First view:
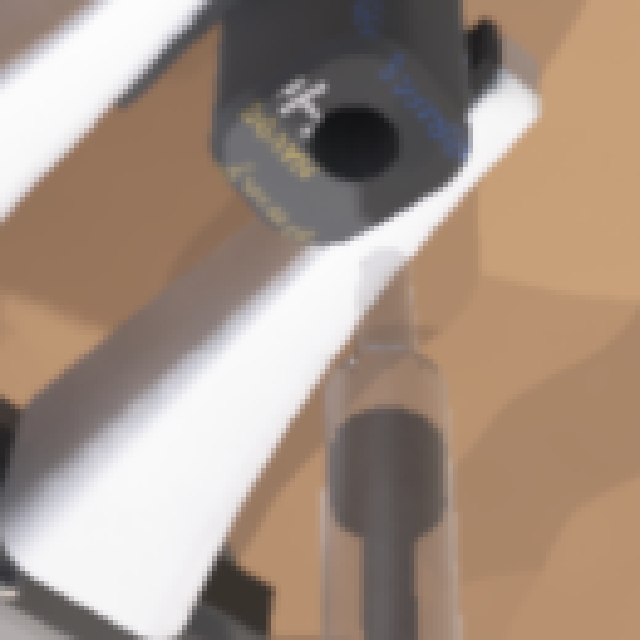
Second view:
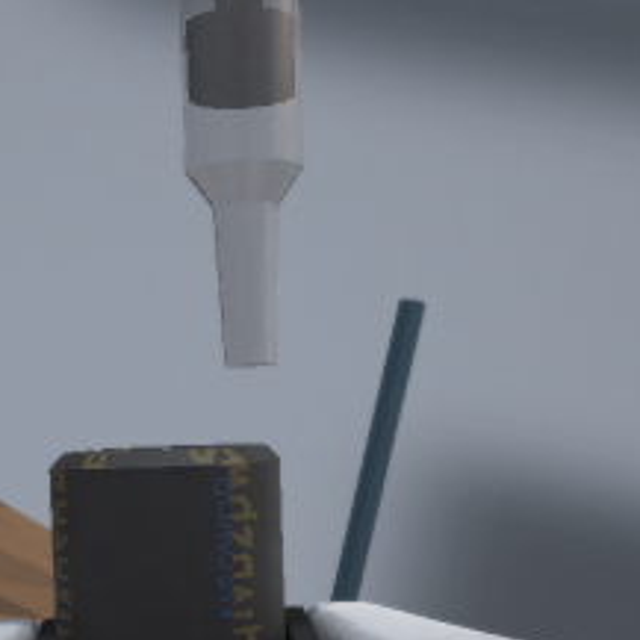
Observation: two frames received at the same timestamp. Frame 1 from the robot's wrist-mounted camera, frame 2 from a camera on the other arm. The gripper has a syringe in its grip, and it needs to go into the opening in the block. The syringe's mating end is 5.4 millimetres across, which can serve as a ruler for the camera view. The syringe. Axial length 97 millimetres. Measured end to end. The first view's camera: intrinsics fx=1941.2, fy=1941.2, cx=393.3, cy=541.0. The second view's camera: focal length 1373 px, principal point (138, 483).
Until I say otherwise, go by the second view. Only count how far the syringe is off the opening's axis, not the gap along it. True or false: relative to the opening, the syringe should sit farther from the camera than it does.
True
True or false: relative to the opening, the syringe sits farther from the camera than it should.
False
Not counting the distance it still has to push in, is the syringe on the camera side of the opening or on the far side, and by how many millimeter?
On the camera side, 3.7 mm.
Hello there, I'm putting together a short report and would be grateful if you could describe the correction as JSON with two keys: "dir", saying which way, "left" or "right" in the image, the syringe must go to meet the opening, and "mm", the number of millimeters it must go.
{"dir": "left", "mm": 7.2}
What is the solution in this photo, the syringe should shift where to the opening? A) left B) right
A
